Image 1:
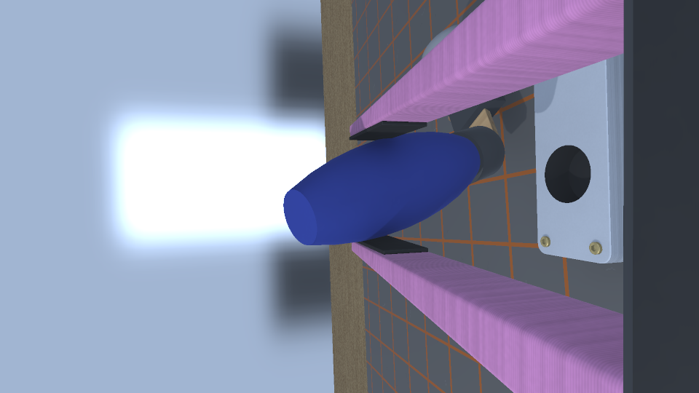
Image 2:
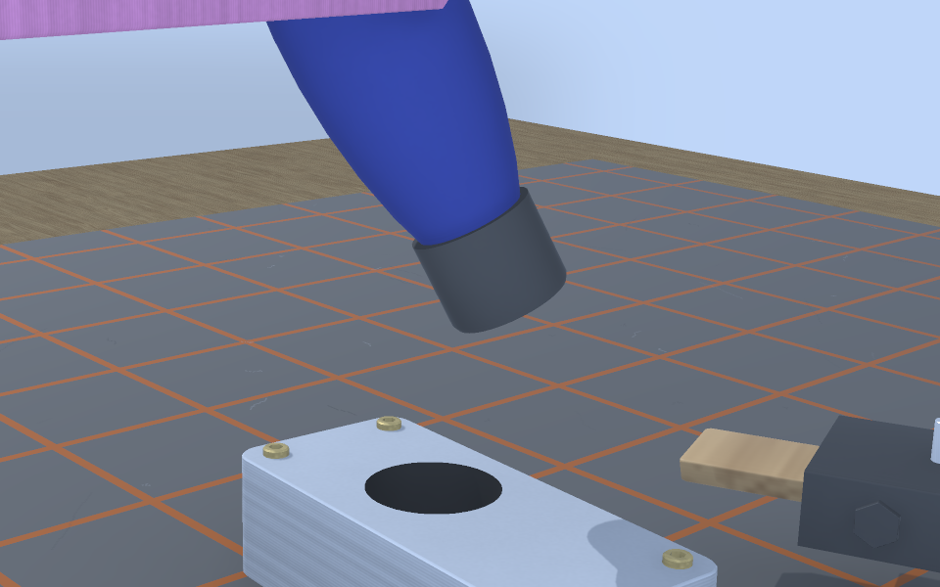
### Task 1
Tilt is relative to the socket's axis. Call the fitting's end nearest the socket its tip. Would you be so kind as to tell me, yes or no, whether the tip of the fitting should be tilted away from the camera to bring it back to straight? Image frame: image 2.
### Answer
No

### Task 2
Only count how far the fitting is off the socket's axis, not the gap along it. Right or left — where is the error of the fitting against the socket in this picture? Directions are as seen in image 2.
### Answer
Right

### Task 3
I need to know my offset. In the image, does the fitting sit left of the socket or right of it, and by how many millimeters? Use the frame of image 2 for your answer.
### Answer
Right of it, 12 mm

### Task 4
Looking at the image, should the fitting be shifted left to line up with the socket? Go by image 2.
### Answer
Yes

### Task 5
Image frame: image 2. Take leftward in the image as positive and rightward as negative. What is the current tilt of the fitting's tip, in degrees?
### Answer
-27°

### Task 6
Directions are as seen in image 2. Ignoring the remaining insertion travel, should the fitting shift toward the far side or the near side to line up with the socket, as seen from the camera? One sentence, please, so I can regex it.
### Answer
It should shift toward the far side.

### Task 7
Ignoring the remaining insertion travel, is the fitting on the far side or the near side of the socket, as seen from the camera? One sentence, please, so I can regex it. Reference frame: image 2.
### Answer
It is on the near side.
